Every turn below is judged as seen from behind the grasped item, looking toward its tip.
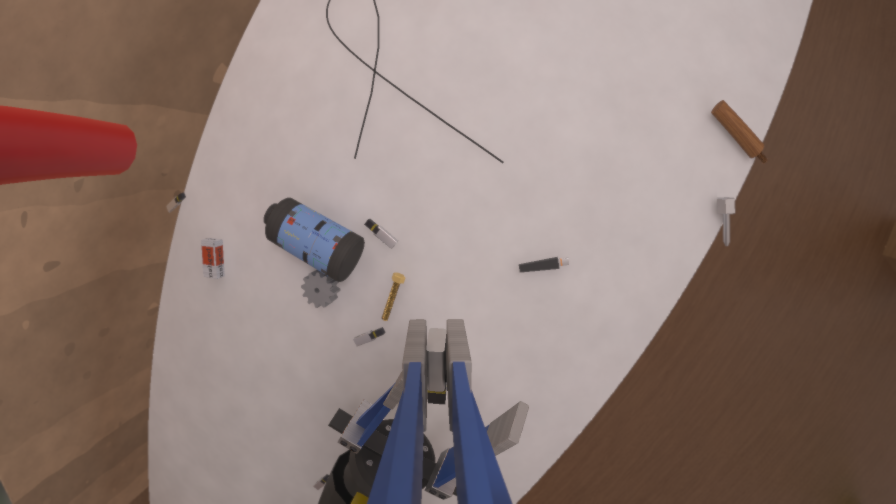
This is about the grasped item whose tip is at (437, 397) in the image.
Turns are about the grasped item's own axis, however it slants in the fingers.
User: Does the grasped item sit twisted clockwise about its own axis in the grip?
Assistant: Yes

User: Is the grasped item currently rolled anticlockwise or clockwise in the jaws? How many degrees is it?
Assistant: Clockwise, 6 deg
